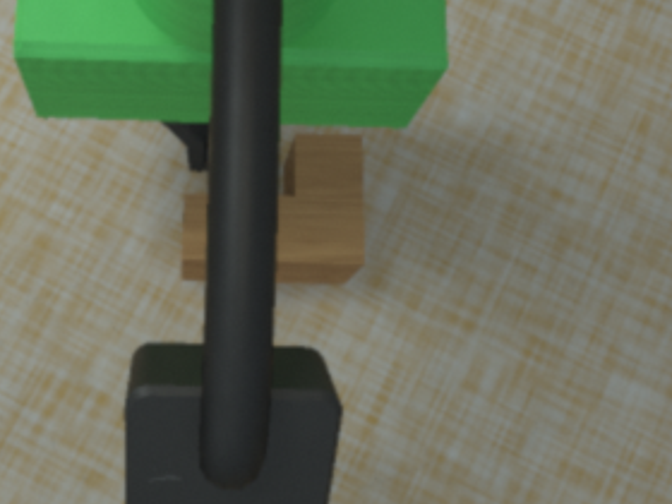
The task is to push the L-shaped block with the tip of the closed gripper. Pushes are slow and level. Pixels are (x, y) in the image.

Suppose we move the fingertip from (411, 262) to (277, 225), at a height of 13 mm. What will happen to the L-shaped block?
It slides along with almost no turn.

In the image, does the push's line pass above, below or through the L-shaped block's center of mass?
Through it

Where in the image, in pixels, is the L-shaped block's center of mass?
(282, 224)

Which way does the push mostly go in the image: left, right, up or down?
left
